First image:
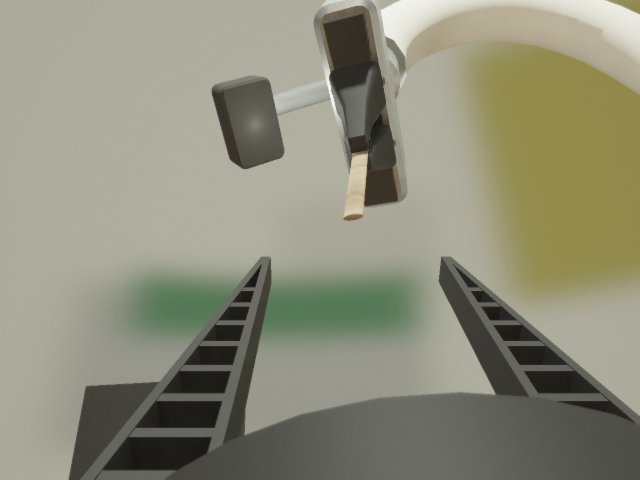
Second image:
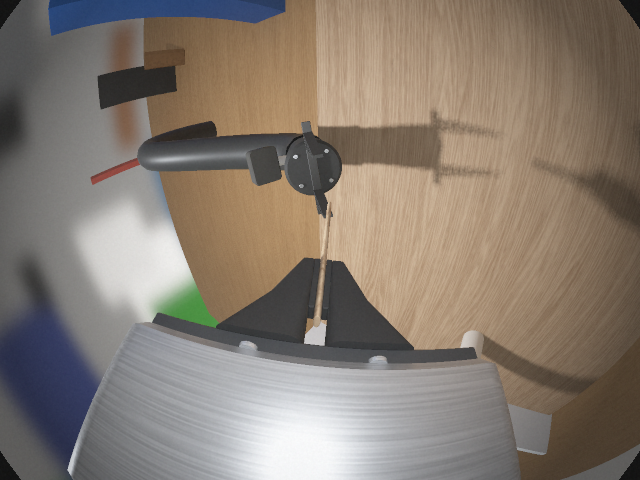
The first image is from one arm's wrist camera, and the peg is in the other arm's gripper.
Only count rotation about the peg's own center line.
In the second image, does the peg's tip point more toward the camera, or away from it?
Away
